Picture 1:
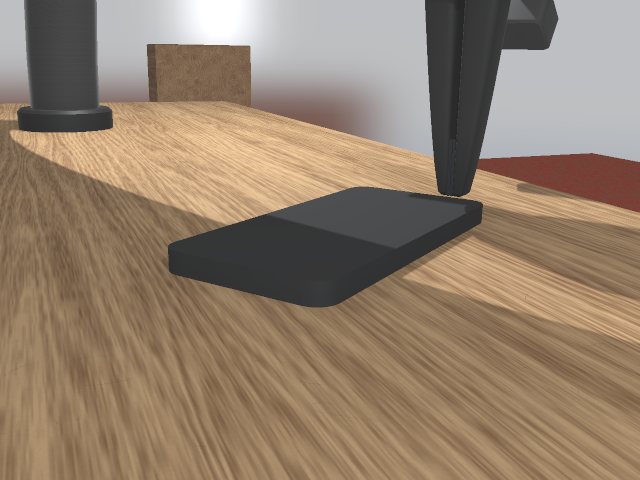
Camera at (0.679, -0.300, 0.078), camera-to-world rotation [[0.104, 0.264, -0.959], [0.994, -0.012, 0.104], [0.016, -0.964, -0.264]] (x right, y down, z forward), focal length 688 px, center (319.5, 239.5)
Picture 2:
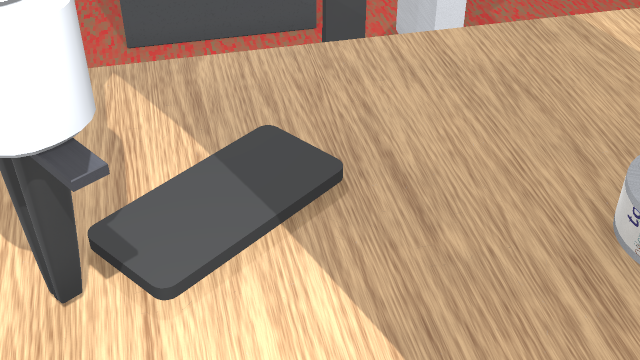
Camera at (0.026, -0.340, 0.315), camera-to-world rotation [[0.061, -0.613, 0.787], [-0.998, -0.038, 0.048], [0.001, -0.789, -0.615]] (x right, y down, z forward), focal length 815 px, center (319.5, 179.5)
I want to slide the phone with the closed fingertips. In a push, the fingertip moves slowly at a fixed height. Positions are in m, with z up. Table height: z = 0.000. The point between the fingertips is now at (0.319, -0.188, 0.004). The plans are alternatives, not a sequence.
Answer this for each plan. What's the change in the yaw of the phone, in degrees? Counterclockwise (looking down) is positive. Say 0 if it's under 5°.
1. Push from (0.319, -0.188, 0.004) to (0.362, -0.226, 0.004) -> 0
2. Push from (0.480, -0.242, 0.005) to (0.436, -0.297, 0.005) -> -28
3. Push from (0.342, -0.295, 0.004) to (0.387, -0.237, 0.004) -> -30
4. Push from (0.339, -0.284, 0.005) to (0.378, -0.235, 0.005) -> -28
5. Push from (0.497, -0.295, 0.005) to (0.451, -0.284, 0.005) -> 0
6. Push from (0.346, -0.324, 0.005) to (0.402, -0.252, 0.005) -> 0
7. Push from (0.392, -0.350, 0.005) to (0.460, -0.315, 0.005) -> 20
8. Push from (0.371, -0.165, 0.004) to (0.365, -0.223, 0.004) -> 21
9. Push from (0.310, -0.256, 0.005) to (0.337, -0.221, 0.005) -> -17
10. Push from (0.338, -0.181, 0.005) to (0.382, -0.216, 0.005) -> -8
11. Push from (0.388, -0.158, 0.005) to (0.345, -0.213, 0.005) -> 21
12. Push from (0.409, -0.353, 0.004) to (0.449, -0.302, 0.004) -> 21
